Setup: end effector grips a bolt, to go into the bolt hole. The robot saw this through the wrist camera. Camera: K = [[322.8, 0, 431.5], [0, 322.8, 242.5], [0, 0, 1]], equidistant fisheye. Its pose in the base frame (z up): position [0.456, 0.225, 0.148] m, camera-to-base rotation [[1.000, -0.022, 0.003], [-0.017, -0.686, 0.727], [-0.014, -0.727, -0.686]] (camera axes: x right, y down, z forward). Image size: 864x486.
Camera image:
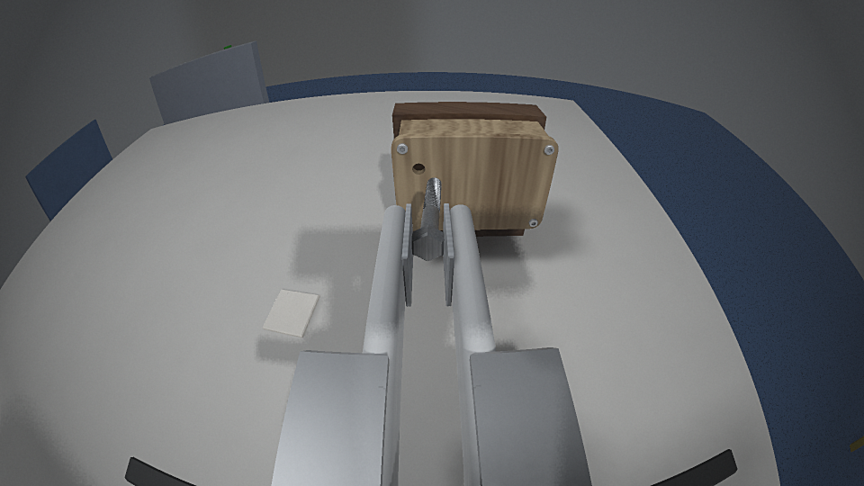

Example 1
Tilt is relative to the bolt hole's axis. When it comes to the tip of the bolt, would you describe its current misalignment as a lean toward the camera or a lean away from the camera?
Away
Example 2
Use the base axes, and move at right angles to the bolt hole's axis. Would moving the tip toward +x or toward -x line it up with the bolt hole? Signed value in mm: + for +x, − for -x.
-7
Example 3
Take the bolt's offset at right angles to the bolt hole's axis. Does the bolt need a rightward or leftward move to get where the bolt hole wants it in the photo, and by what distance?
Leftward, 7 mm
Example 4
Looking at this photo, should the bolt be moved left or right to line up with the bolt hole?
It should be moved left.
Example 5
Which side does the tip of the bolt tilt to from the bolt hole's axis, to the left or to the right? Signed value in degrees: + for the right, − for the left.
4
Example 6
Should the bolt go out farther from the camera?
Yes
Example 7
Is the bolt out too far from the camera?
No
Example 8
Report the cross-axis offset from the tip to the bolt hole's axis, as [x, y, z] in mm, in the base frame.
[-6.9, 0.0, -8.0]
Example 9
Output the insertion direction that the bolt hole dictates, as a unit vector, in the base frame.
[0.00, 1.00, 0.00]
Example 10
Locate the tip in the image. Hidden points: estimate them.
(434, 183)
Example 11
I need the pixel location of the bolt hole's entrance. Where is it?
(418, 169)
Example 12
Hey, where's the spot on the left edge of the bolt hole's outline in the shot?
(412, 169)
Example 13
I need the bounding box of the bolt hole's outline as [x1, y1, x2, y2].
[412, 163, 425, 174]
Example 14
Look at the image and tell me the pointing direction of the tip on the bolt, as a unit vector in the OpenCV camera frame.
[0.05, -0.59, 0.80]
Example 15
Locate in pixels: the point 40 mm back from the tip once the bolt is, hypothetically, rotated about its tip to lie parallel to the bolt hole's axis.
(437, 255)
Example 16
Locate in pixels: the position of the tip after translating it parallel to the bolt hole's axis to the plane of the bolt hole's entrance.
(432, 154)
